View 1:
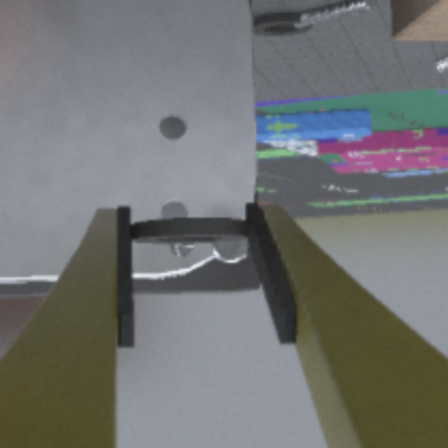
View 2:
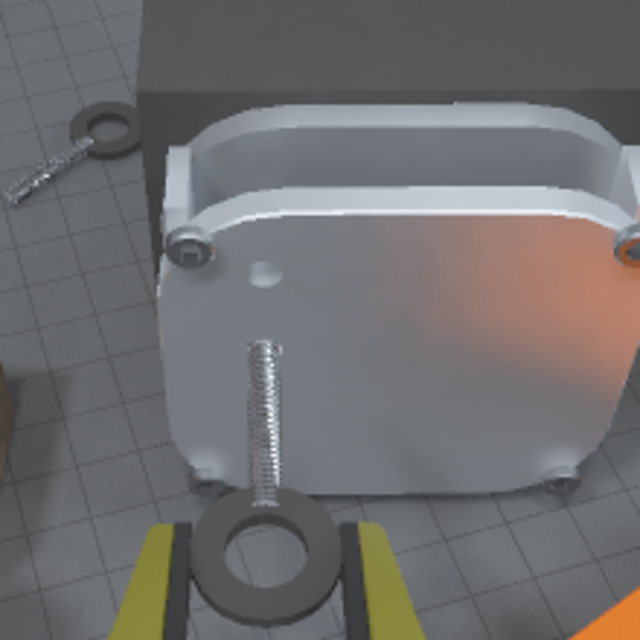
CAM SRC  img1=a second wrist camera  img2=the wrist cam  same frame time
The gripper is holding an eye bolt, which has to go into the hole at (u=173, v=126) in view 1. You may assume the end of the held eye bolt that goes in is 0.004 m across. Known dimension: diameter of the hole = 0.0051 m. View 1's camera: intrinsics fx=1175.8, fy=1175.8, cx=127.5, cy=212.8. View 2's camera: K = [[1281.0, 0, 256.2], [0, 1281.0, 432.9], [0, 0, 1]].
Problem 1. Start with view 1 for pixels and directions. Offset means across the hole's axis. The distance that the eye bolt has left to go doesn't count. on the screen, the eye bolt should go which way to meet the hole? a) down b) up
b
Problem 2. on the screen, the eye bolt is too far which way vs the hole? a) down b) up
a
